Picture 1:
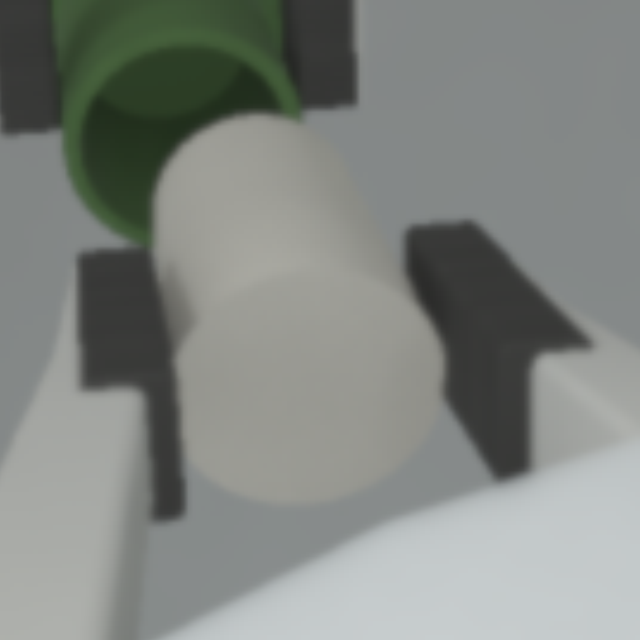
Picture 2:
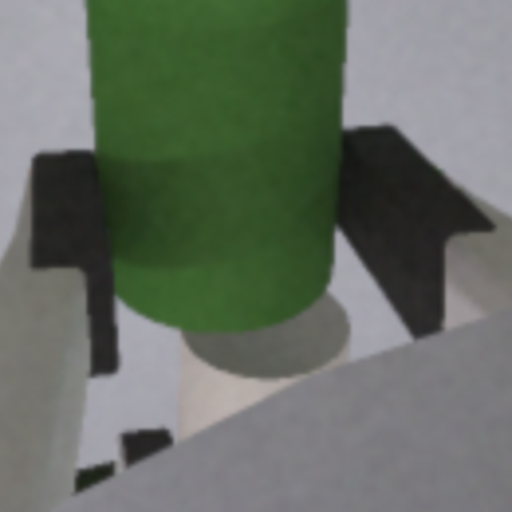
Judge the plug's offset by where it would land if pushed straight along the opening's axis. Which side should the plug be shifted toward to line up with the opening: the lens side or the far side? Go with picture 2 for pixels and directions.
the lens side

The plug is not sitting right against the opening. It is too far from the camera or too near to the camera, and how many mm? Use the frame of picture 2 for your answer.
Too far from the camera, by 4 mm.

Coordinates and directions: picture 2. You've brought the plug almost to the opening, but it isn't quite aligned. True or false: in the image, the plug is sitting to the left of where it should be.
False

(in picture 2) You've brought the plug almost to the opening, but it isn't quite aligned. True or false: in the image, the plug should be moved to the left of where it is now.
True

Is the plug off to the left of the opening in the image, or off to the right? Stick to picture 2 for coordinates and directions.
It's off to the right.
